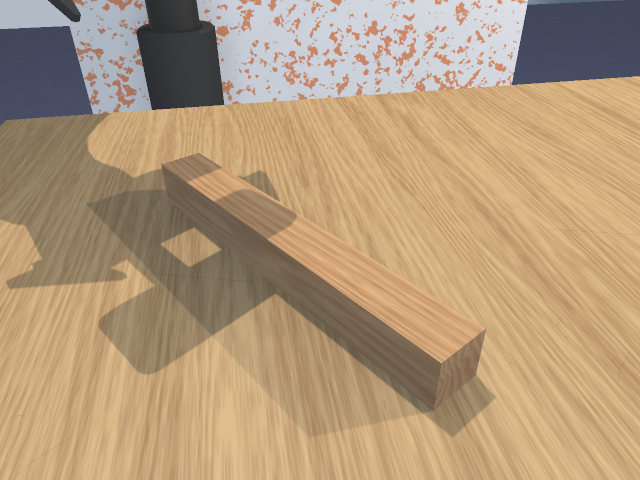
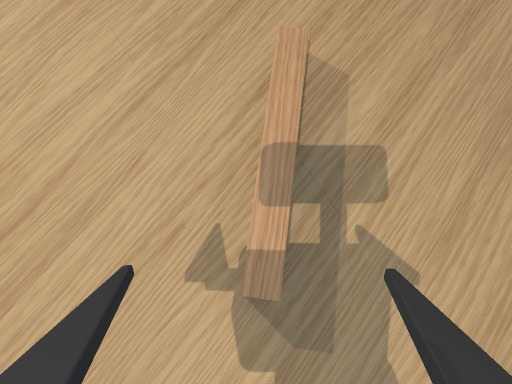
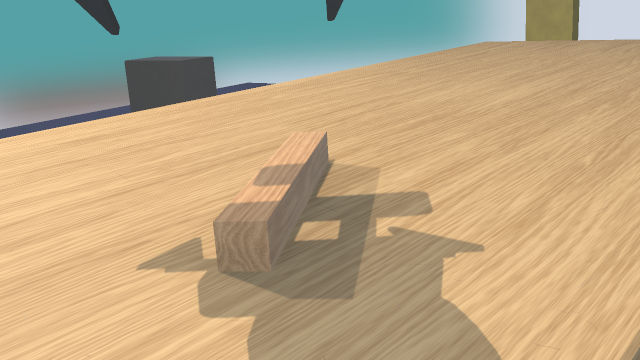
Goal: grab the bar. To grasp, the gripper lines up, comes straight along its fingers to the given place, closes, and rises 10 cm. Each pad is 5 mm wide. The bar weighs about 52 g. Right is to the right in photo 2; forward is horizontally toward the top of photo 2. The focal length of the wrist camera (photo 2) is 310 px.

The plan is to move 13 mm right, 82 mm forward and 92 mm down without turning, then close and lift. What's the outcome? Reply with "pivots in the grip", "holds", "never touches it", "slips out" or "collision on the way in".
holds

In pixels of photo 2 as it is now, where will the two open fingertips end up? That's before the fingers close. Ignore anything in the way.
(217, 149) and (336, 150)

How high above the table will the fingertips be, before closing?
6 mm

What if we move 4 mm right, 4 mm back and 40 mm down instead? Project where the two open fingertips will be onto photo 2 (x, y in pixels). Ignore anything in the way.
(177, 282) and (360, 284)

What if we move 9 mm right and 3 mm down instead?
(164, 270) and (409, 273)

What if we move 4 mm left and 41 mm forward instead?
(133, 151) and (359, 153)

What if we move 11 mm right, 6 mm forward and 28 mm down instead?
(188, 257) and (383, 259)

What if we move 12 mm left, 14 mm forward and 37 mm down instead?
(141, 240) and (322, 243)

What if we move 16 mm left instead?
(84, 269) and (335, 273)

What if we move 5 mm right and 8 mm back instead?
(147, 296) and (404, 300)
